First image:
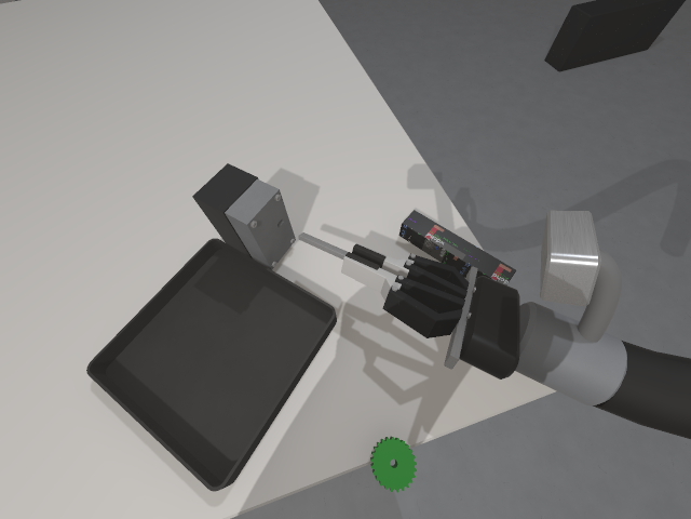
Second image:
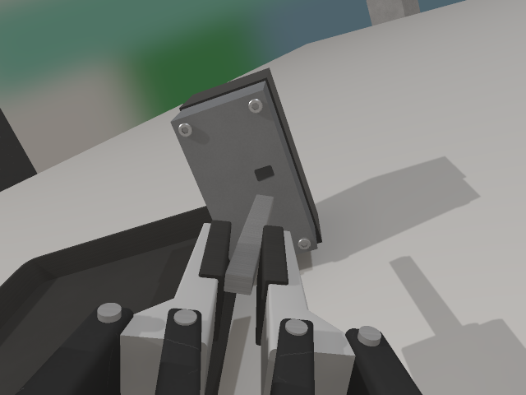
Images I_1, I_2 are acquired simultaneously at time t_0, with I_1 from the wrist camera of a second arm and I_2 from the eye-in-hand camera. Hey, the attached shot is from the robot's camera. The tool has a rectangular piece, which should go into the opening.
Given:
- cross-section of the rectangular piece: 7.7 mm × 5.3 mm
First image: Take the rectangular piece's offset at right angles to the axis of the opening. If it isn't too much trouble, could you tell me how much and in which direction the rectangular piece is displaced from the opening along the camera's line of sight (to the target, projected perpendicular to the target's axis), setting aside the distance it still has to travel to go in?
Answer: 3.3 mm away from the camera

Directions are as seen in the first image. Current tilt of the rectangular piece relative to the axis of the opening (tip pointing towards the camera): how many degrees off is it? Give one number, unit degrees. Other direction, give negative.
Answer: -6.8

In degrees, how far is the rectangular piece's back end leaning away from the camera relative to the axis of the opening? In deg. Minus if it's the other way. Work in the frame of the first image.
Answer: -6.8

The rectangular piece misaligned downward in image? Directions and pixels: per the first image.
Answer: Yes

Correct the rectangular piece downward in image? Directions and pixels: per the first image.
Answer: No

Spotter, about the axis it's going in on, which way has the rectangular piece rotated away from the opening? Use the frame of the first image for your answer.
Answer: Clockwise

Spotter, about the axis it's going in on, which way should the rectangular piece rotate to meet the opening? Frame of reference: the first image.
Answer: Counterclockwise

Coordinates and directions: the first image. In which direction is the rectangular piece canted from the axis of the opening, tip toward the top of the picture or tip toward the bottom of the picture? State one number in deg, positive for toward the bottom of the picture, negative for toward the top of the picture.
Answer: 2.5

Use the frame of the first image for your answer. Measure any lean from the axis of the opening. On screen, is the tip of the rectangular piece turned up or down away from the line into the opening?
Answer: down
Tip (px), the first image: [301, 235]
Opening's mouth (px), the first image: [280, 223]
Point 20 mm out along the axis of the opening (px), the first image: [296, 231]
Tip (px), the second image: [264, 201]
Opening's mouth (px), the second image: [264, 173]
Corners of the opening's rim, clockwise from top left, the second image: [253, 170], [271, 164], [275, 176], [258, 182]
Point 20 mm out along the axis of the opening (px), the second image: [262, 189]
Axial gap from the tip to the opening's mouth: 2.51 cm
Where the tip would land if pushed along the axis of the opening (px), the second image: [266, 180]
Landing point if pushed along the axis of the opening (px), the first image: [281, 225]

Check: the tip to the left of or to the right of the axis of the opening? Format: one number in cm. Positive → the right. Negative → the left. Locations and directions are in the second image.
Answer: 0.14
